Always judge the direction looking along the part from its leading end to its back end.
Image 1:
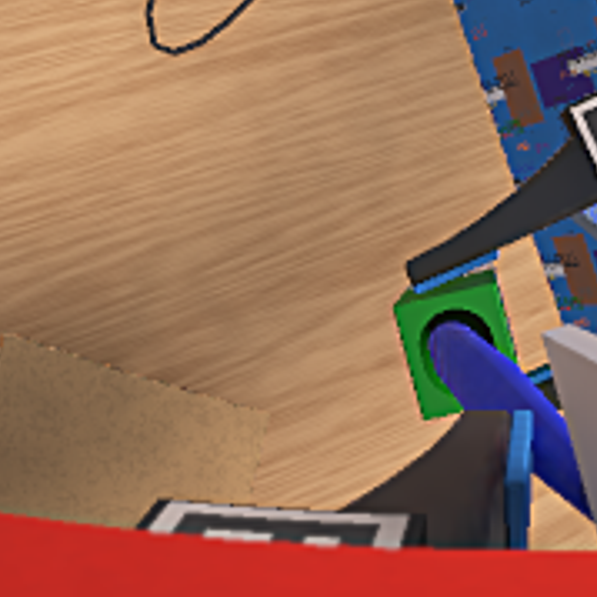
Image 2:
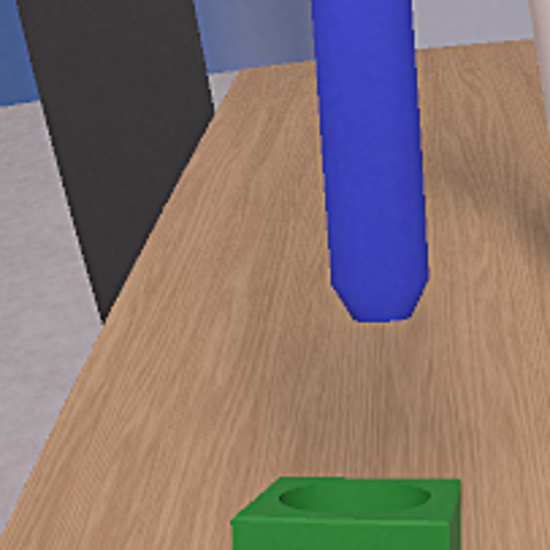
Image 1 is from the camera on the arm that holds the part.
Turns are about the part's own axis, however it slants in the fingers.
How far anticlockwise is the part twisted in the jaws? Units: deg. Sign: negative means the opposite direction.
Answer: -15.1
